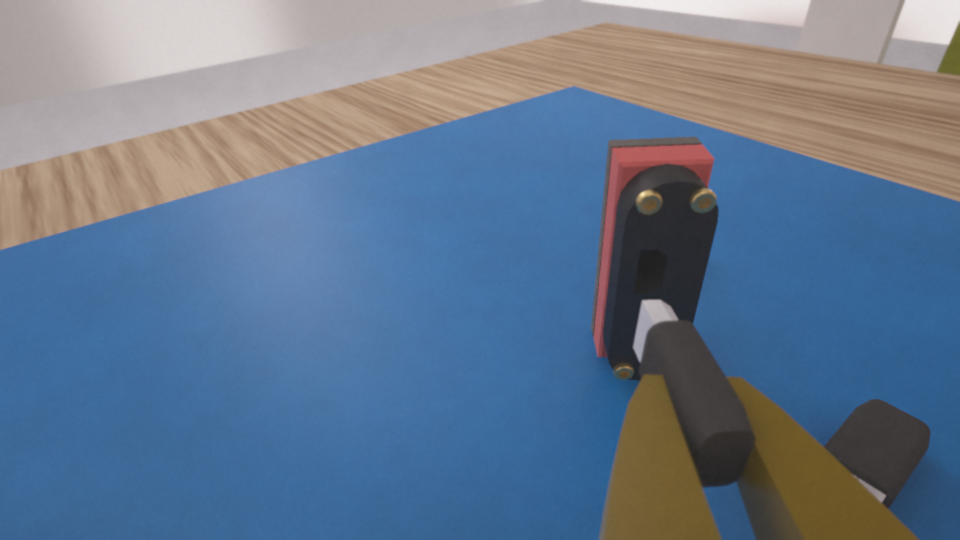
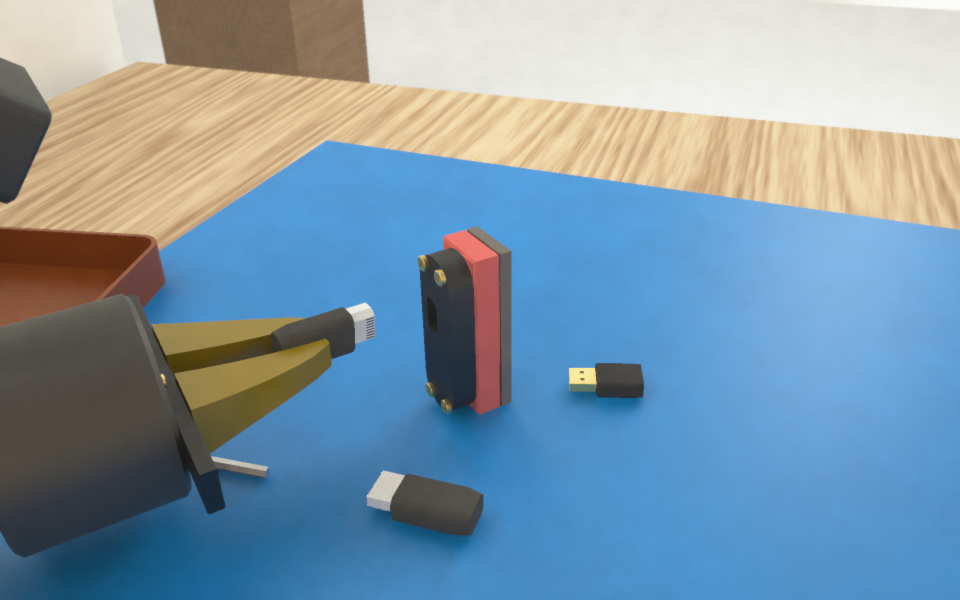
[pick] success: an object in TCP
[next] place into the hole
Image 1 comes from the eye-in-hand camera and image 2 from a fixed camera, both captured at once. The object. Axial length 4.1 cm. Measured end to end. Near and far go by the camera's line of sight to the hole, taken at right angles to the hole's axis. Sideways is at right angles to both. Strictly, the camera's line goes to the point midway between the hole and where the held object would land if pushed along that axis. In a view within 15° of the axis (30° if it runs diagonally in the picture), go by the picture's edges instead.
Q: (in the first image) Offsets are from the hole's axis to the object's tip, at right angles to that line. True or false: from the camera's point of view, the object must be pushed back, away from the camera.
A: True
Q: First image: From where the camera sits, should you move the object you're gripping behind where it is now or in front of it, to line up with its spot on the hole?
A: Behind
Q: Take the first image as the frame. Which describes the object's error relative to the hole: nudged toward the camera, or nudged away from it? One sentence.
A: It's nudged toward the camera.
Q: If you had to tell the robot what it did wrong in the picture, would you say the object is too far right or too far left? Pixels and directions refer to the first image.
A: I'd say it's too far left.
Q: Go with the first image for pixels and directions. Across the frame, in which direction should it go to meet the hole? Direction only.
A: right
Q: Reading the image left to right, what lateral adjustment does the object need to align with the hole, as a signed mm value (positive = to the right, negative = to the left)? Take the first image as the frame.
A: +4.6 mm
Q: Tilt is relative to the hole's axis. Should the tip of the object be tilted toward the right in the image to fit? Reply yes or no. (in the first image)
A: yes
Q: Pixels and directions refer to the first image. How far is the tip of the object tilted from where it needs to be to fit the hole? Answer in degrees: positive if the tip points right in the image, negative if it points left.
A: -5°
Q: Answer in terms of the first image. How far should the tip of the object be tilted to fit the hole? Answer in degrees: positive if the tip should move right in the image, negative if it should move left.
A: +5°
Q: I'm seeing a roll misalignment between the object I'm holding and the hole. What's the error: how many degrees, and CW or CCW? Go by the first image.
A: 2° CW
